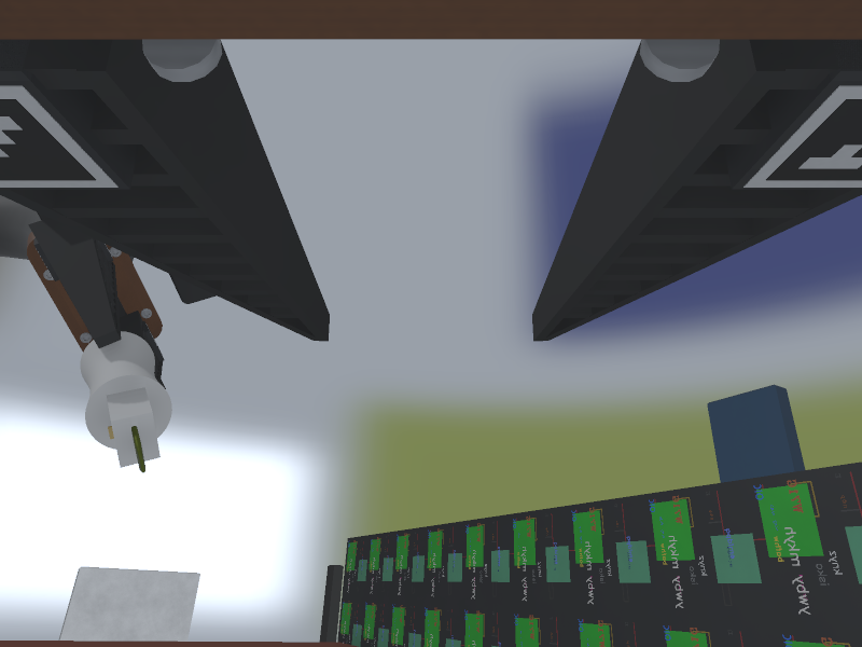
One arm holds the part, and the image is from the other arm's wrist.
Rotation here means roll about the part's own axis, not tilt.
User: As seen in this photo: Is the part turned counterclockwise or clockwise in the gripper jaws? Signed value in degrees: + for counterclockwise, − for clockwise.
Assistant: -15
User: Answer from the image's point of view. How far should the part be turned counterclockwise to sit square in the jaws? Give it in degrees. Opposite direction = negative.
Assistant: +15
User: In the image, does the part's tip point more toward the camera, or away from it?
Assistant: Toward
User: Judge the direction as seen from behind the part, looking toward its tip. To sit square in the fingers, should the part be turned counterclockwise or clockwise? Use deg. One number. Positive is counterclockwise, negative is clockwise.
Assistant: -15
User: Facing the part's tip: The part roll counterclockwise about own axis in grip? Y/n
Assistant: No
